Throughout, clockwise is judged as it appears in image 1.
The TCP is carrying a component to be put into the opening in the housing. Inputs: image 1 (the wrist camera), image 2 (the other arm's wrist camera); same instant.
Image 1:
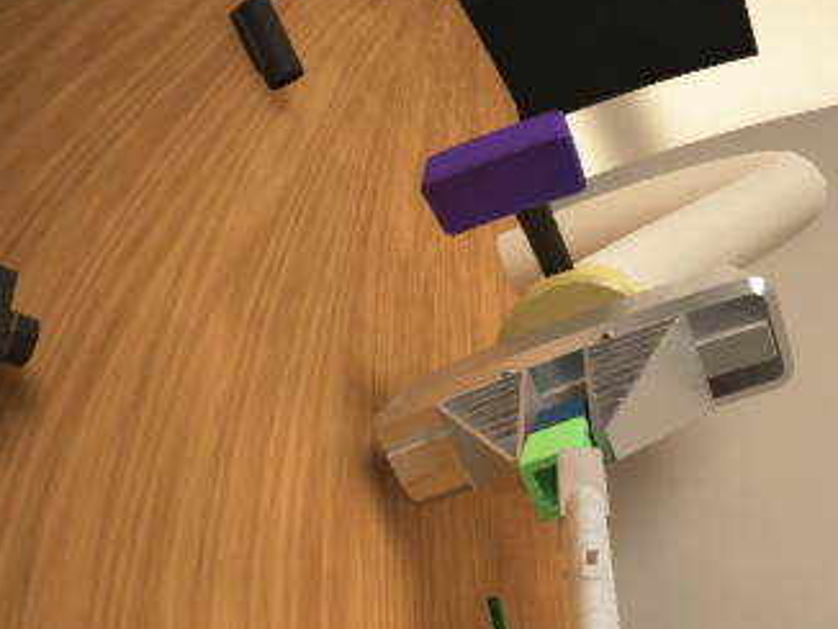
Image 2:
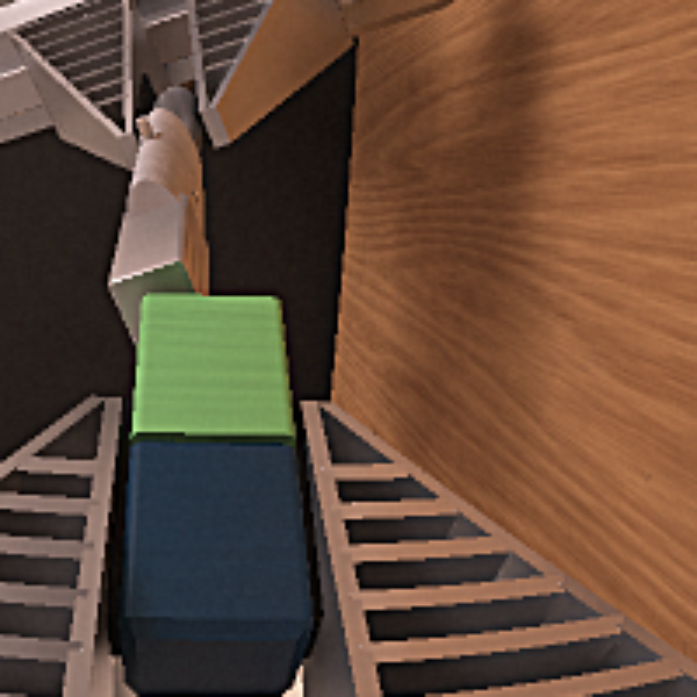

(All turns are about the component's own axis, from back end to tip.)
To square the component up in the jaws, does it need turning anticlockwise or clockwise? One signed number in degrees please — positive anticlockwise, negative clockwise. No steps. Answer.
+1
